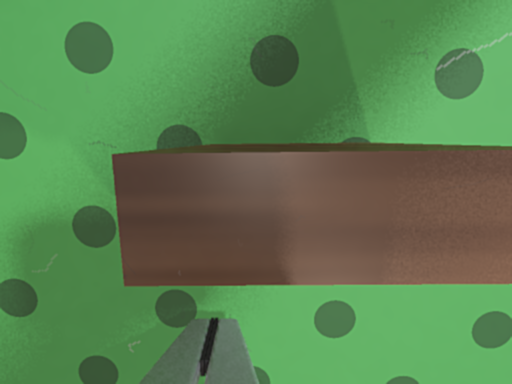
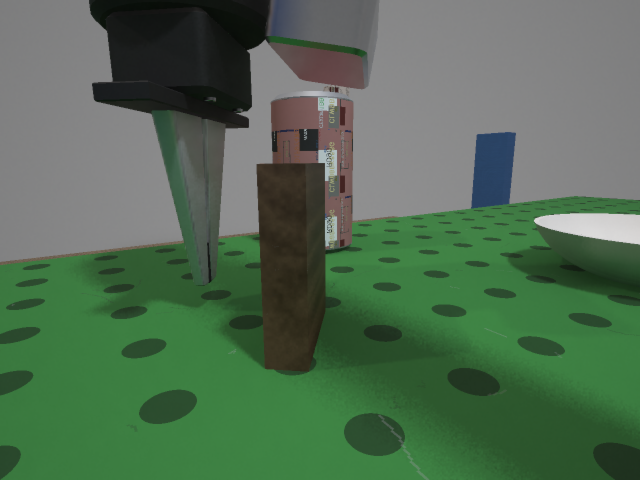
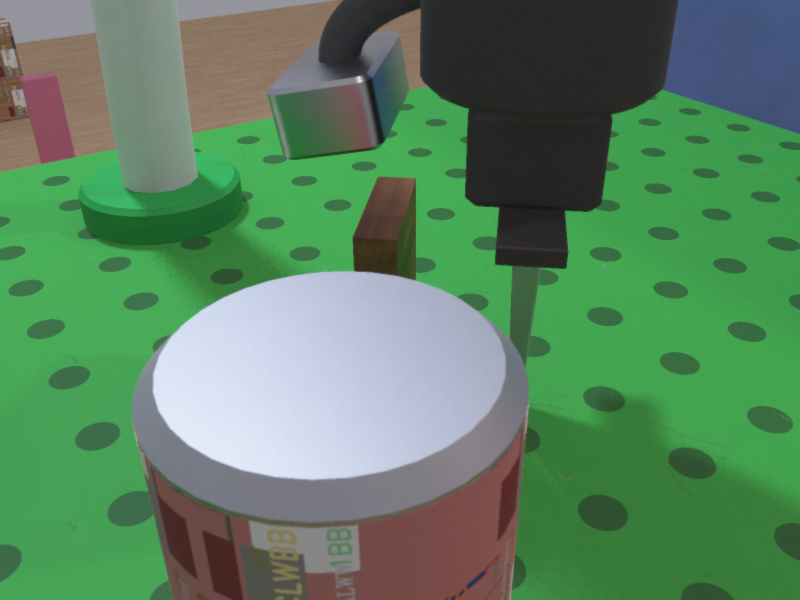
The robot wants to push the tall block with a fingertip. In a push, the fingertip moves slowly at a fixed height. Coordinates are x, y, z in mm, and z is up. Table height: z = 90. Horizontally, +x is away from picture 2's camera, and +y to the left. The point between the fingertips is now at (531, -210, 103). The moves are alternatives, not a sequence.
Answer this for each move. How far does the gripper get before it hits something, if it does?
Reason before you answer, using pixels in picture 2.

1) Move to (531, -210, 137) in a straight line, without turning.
Path of the gripper's tip: (205, 282) to (200, 214)
Height above the table: 13 mm to 47 mm
Nothing is in the way.
Answer: All the way

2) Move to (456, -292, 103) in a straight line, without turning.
Path of the gripper's tip: (205, 282) to (398, 356)
Height above the table: 13 mm to 13 mm
After 51 mm, a finger hits the tall block at (261, 163).
Answer: About 51 mm

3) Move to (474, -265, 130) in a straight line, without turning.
Path of the gripper's tip: (205, 282) to (311, 256)
Height above the table: 13 mm to 40 mm
After 56 mm, a finger hits the tall block at (271, 163).
Answer: About 56 mm
